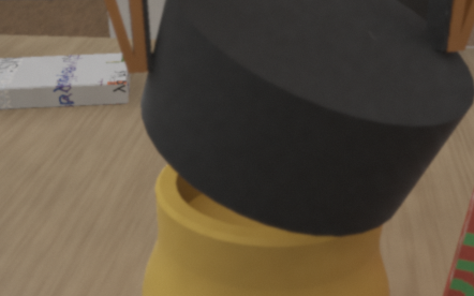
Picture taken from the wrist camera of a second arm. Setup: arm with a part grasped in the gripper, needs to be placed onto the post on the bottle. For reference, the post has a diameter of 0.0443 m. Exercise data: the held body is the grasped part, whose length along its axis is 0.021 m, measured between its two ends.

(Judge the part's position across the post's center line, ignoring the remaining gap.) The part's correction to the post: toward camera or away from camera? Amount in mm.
Away from camera, 4.0 mm.

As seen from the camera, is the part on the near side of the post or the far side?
near

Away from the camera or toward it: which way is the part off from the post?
toward

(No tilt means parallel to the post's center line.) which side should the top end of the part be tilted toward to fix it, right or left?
left

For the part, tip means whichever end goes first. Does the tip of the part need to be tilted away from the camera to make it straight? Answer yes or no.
no

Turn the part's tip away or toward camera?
toward

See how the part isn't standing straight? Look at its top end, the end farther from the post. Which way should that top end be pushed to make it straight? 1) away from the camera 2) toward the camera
1

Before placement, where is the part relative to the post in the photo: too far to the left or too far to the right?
It's too far to the right.

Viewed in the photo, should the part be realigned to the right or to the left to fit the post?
Left
